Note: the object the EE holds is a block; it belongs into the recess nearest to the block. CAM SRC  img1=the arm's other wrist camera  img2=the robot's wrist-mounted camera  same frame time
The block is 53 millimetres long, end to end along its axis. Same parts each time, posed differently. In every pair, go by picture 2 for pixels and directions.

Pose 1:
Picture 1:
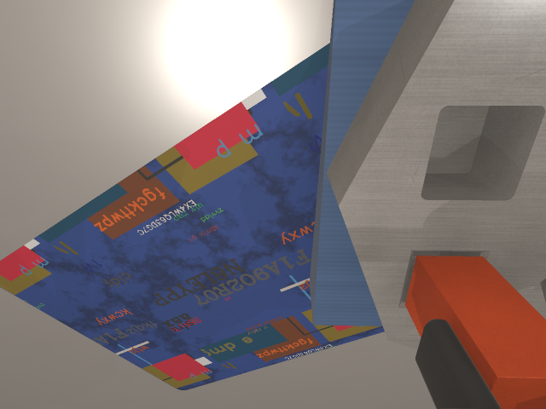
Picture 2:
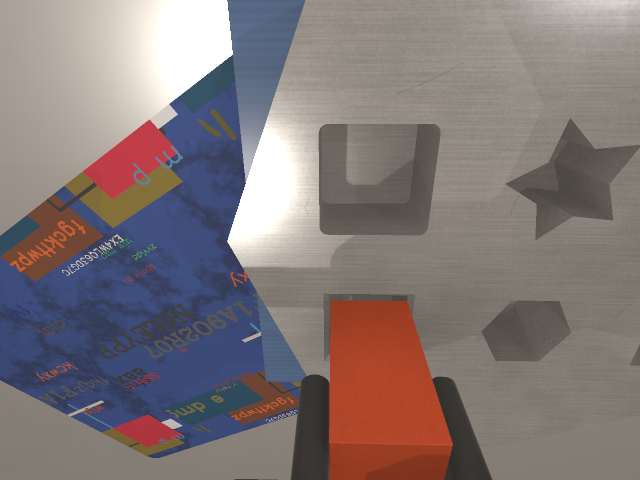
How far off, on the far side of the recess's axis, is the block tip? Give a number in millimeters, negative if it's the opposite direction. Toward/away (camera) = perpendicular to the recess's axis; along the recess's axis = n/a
0

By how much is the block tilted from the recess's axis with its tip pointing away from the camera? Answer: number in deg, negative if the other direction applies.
0

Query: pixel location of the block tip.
(367,330)

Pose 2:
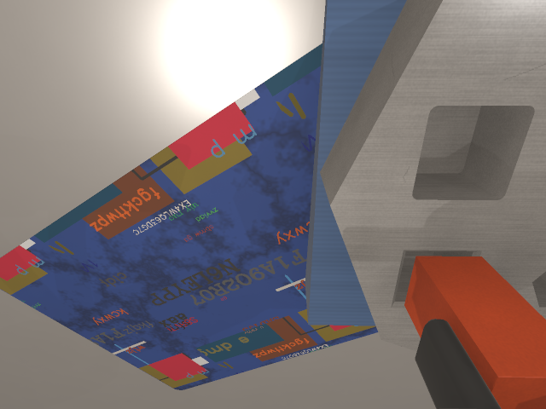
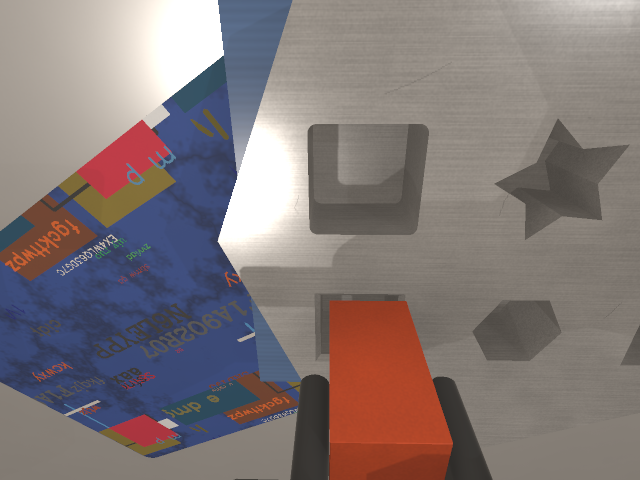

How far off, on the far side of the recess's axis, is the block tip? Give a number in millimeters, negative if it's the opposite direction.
0

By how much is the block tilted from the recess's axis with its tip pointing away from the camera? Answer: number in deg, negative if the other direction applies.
0

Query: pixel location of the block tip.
(366,330)

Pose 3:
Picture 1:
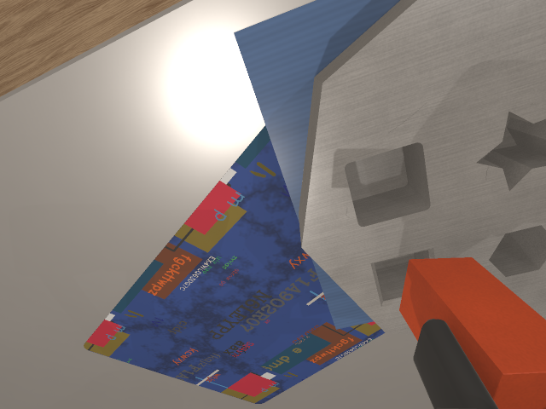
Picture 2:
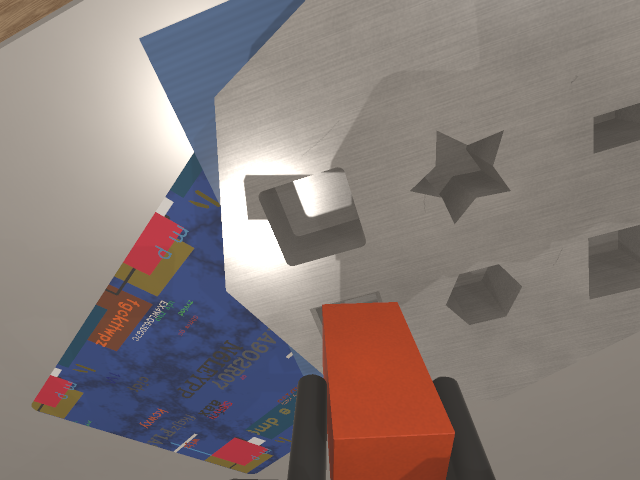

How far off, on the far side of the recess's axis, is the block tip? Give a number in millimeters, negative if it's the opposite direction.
-18

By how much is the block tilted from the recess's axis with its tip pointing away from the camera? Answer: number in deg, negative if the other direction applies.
3

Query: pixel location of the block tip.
(358,333)

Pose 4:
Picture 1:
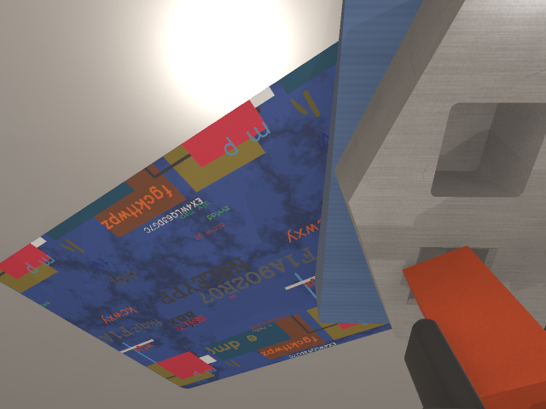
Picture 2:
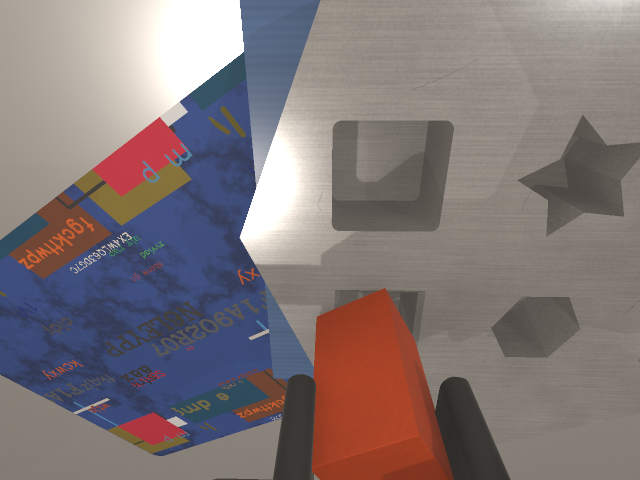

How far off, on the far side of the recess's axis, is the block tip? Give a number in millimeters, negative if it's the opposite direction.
-1

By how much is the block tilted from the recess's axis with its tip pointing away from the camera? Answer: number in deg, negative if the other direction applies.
-2

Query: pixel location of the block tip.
(366,328)
